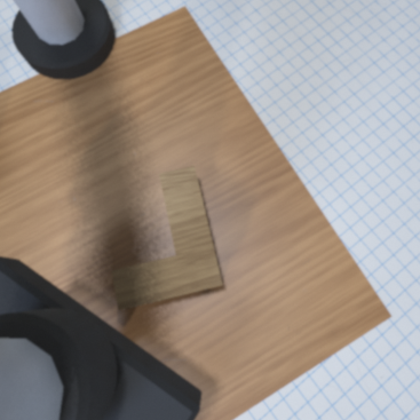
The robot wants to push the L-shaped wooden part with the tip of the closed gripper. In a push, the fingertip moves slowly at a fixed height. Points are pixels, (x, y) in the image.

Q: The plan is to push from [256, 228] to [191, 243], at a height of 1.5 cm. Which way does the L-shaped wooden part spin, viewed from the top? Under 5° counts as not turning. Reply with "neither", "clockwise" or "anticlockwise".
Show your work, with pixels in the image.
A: In the image, it goes mostly left.
The center of mass is at [177, 247].
The push's line passes through the center of mass.
Pushing left, through the center of mass, slides it with almost no turn.
Answer: neither
